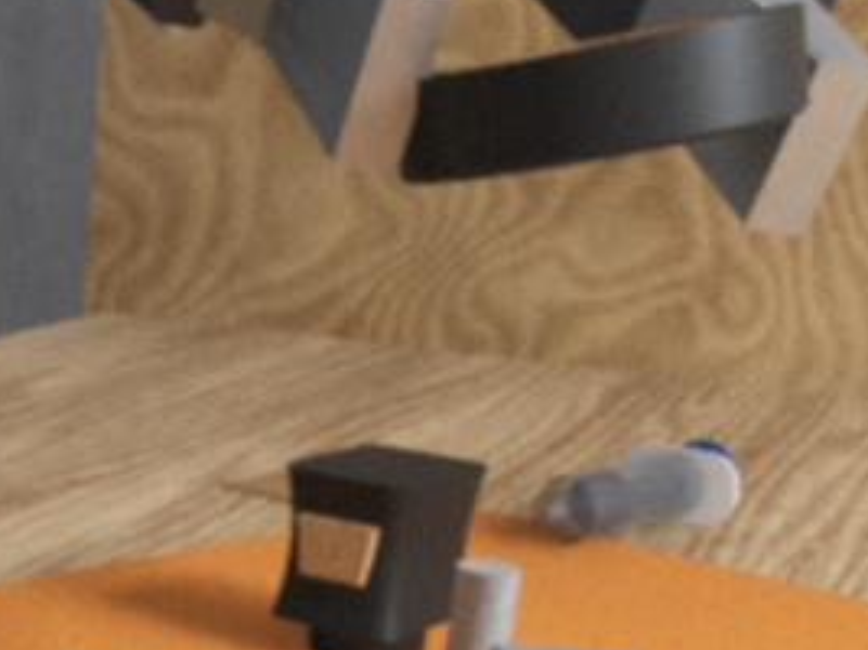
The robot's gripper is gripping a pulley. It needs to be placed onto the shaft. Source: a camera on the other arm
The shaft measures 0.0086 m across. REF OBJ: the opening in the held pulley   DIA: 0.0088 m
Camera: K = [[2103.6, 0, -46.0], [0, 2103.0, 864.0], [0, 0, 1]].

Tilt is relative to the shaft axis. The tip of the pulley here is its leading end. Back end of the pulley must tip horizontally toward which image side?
Right

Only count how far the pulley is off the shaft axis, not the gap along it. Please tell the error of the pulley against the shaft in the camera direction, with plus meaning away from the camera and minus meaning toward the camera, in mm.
-6.8 mm

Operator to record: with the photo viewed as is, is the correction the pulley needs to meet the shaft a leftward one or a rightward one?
Leftward

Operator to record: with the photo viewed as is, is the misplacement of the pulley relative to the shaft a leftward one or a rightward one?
Rightward
